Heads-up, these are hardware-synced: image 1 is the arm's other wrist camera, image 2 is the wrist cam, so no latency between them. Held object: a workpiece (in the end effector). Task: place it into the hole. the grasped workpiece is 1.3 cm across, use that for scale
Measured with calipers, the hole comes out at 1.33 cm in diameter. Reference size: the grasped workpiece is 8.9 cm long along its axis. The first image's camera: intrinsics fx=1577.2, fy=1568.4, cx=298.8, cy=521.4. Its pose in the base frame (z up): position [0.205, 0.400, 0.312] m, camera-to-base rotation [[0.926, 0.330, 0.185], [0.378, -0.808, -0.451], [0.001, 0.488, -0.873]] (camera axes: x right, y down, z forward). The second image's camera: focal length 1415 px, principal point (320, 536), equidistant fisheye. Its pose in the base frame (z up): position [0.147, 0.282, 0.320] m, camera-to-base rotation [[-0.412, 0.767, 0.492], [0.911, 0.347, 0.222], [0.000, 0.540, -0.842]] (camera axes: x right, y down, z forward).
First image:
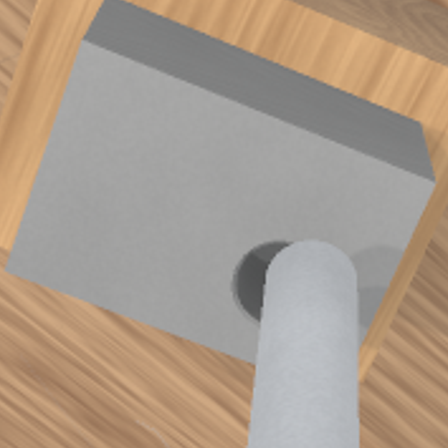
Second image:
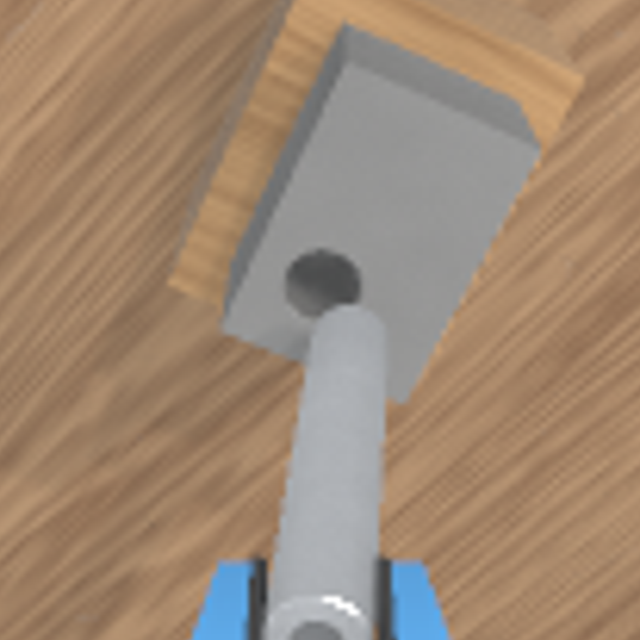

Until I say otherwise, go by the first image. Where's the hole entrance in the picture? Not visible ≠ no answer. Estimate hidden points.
(280, 286)

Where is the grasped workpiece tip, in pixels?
(311, 283)

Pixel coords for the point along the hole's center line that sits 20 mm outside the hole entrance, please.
(278, 338)

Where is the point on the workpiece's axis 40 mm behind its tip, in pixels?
(304, 419)

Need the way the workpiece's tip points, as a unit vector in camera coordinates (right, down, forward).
[0.03, -0.54, 0.84]

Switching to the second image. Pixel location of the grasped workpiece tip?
(350, 340)

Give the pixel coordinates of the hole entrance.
(322, 288)

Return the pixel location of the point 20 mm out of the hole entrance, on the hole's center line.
(322, 335)

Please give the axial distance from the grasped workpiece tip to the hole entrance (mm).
12 mm

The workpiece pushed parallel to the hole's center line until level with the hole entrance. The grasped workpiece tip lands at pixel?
(348, 312)

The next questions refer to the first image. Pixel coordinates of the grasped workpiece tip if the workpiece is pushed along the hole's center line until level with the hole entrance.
(310, 255)

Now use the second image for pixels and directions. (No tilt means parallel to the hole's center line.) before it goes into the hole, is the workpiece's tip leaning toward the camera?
no

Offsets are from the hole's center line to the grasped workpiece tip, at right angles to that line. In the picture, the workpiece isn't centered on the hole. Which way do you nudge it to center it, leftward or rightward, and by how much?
Leftward, 5 mm

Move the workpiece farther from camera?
No

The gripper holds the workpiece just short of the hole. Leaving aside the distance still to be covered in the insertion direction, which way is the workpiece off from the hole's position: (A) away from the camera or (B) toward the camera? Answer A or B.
A

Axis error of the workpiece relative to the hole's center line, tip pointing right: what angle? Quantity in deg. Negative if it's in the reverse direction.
+3

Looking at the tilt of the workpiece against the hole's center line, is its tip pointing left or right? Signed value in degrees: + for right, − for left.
+3
